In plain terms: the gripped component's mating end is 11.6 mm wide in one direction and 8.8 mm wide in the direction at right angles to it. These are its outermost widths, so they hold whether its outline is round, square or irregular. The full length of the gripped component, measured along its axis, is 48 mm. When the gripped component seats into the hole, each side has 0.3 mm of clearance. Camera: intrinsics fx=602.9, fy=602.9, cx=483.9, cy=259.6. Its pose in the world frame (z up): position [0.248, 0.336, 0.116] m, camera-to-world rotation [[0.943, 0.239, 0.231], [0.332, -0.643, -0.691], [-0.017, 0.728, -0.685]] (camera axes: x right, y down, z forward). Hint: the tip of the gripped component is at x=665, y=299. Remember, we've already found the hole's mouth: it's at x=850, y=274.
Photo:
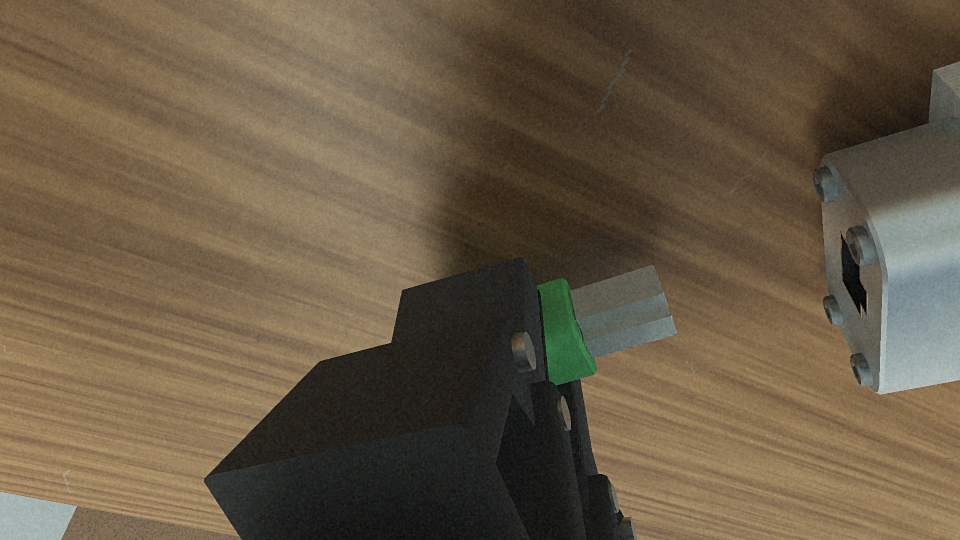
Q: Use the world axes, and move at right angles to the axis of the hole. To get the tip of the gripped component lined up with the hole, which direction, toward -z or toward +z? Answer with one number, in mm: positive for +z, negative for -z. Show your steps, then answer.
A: Move toward the bottom of the picture ≈ 3.1 mm, along [0.42, -0.43, 0.80]
Move away from the viewer ≈ 0.3 mm, along [0.55, -0.57, -0.60]
z: 3.1 × 0.8 + 0.3 × -0.6 = 2.3 mm
So: 2.3
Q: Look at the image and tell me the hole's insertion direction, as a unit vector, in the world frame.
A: [0.72, 0.69, 0.00]
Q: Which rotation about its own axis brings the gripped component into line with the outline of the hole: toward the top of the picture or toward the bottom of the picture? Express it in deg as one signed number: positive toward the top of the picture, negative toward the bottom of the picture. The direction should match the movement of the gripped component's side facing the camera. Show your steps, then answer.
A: Across its tip, its midline runs from x=658, y=281 to x=672, y=319
Matched to the hole, that would run from x=658, y=280 to x=672, y=319
So it's rolled about 1° toward the top of the picture
So: -1
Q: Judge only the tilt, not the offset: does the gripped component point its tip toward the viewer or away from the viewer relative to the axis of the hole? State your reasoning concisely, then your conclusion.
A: If it were straight, the gripped component would be seen about 93° from end-on
It's seen about 89° from end-on
Its rear end leans 93 - 89 = 4° toward the viewer, so its tip points away from the viewer
So: away
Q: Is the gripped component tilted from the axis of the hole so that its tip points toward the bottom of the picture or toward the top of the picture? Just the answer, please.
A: up
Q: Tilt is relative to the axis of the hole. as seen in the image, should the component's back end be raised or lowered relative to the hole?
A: it should be raised.
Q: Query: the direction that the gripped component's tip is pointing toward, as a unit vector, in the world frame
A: [0.74, 0.67, -0.08]
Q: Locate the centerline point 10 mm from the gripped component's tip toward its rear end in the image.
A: x=608, y=316
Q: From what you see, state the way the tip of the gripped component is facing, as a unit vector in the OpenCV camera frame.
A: [0.92, -0.31, -0.24]
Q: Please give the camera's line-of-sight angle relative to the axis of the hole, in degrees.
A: 78
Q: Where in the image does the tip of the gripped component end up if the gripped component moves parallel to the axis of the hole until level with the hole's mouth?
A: x=844, y=254
